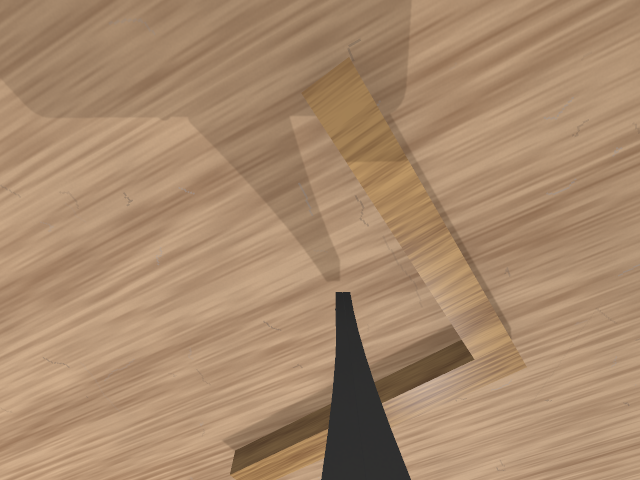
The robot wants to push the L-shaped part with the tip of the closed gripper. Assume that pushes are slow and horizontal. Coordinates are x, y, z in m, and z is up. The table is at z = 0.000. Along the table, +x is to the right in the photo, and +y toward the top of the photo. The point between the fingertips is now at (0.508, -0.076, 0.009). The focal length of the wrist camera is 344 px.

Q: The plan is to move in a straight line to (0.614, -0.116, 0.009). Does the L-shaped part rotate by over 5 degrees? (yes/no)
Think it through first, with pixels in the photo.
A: The push goes from (342, 298) to (561, 366).
In the photo, it goes mostly right.
The center of mass is at (384, 343).
The push's line passes above the center of mass.
Pushing right, above the center of mass, turns it clockwise.
Answer: yes
